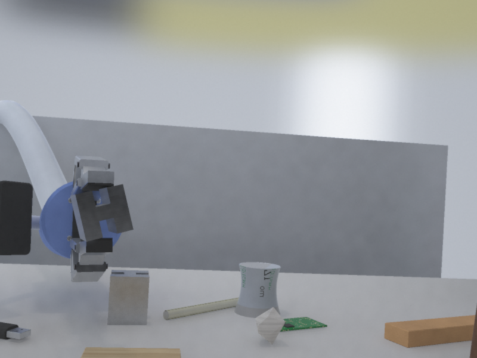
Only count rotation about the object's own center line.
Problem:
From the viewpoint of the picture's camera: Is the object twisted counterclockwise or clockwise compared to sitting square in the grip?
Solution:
counterclockwise
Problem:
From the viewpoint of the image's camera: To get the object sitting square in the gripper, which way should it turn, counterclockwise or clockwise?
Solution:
clockwise
